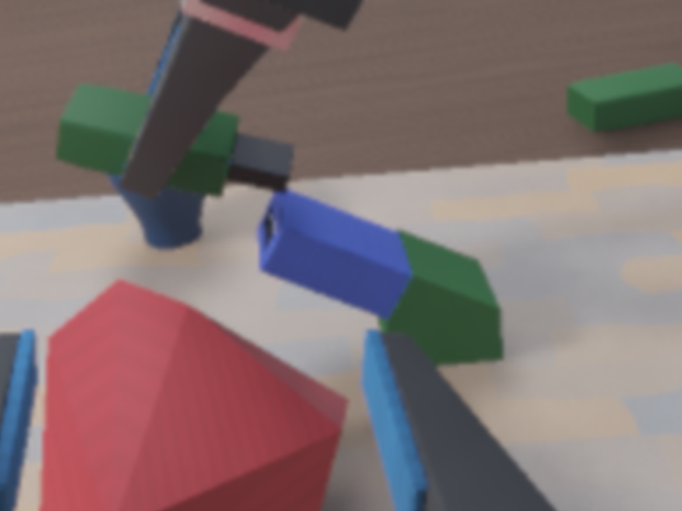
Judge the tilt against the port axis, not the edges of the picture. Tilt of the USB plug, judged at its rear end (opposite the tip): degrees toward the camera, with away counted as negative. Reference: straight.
-10°
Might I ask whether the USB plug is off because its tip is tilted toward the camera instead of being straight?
Yes
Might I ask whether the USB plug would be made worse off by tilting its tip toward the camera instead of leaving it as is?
Yes
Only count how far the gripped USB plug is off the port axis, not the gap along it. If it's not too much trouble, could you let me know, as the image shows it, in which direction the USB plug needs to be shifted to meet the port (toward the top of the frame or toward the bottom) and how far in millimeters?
Toward the bottom of the frame, 12 mm
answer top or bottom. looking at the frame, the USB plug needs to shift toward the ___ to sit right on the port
bottom
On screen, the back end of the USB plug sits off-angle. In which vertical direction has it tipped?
Down
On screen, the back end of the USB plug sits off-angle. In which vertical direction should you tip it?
Up
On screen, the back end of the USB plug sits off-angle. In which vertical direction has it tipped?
Down
